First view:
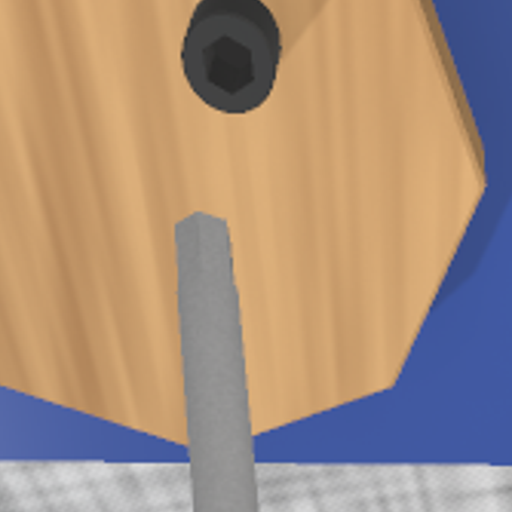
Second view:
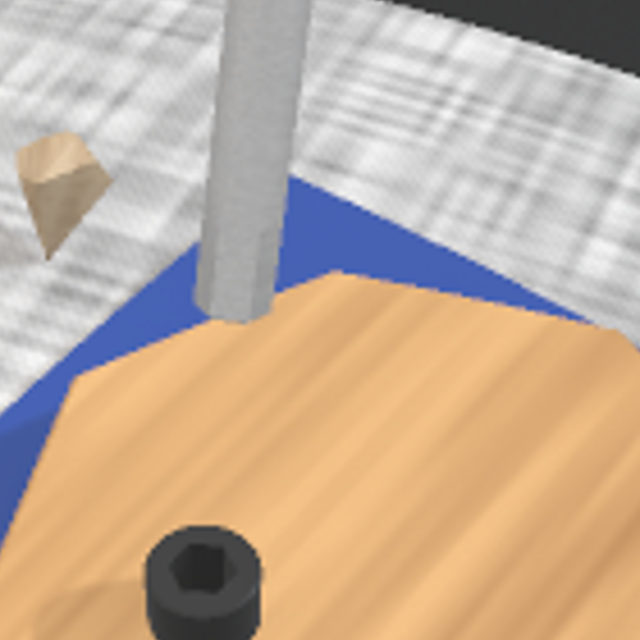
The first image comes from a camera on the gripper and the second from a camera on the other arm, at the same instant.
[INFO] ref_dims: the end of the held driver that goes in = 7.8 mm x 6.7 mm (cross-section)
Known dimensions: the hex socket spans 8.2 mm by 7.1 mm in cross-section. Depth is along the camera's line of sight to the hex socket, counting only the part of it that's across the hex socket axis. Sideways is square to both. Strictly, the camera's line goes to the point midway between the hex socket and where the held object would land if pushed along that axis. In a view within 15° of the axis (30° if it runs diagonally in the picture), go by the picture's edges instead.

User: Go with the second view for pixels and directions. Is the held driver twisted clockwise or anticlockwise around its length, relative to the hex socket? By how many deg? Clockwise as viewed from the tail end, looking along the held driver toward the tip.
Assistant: 1 deg anticlockwise
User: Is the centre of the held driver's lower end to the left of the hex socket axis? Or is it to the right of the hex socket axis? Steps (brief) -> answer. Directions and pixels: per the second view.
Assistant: Tip at [232, 311], hex socket at [202, 568]
Gap along the axis ≈ 37.4 mm
Pushed straight in, it lands at [231, 537]
Its miss has a component of 29.4 px to the right
Scale that way ≈ 8.46 px/mm
Offset = 29.4 / 8.46 = 3.5 mm
Final answer: Right
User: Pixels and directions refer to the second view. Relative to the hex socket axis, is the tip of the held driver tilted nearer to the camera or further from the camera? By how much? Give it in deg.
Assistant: 21 deg nearer
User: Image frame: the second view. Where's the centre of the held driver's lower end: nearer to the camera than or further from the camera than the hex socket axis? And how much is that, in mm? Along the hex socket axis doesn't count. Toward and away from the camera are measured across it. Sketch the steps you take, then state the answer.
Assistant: The second view: tip at [232, 311], hex socket at [202, 568]
The first view: tip at [202, 230], hex socket at [228, 65]
Let g be the gap along the axis, d the offset away from the second view's camera, and s the offset to the right in the second view
s ≈ 3.5 mm
In the second view it looks 26.0 mm out along the axis: 0.6 g + 0.8 d - 0.01 s = 26.0
In the first view it looks 2.4 mm across the axis (right is positive): 0.88 d - 0.48 s = 2.4
Solving: g = 37.2 mm, d = 4.6 mm
Final answer: 4.6 mm further
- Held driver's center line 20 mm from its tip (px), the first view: [213, 359]
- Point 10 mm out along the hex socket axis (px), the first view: [220, 93]
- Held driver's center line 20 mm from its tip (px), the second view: [254, 122]
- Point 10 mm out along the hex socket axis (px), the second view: [201, 515]
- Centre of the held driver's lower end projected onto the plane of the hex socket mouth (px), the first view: [234, 106]
